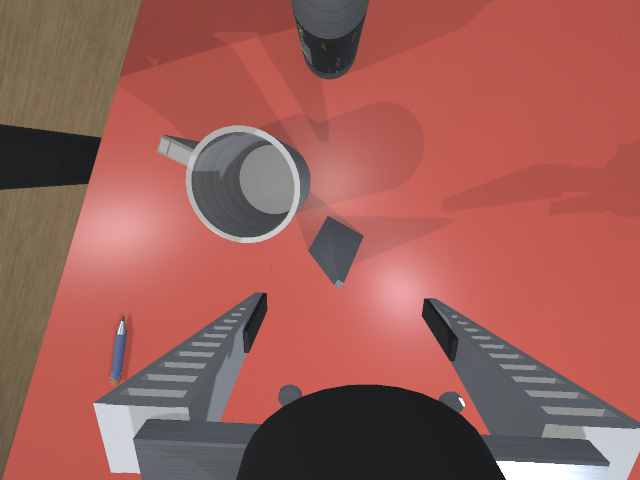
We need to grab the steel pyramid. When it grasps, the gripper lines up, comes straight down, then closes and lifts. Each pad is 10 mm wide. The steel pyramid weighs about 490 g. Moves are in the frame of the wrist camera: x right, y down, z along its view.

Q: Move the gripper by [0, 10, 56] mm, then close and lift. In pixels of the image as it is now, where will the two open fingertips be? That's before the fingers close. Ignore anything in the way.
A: [282, 297] and [392, 301]

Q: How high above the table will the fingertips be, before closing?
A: 79 mm

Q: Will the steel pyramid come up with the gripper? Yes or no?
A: No
